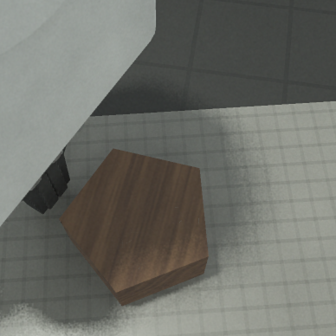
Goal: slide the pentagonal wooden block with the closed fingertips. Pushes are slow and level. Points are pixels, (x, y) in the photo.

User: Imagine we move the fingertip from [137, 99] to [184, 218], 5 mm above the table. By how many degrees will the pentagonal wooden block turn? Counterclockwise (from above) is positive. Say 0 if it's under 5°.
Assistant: -26
